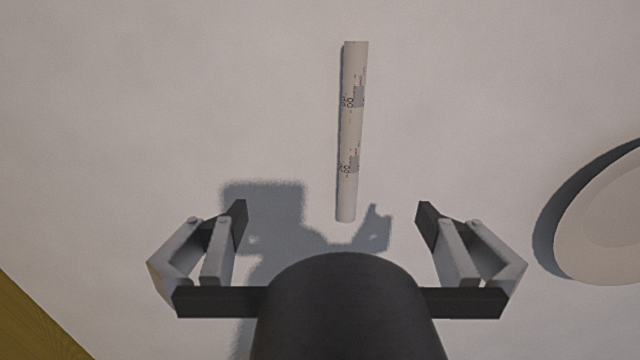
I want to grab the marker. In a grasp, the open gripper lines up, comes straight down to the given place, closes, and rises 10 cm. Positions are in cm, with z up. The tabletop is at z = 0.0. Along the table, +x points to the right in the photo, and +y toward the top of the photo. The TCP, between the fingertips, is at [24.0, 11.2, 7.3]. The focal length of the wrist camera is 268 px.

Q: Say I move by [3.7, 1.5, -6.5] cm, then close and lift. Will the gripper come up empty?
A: No

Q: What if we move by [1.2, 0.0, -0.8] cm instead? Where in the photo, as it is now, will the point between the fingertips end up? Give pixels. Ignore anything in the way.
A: [351, 203]

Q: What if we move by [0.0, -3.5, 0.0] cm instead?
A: [331, 256]

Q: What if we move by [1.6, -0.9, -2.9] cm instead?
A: [353, 197]

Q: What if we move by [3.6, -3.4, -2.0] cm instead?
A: [380, 234]

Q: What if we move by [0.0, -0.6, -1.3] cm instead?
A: [331, 207]

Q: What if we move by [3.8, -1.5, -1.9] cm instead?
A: [386, 213]

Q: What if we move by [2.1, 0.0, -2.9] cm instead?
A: [360, 186]

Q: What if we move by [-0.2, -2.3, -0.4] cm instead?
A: [328, 237]
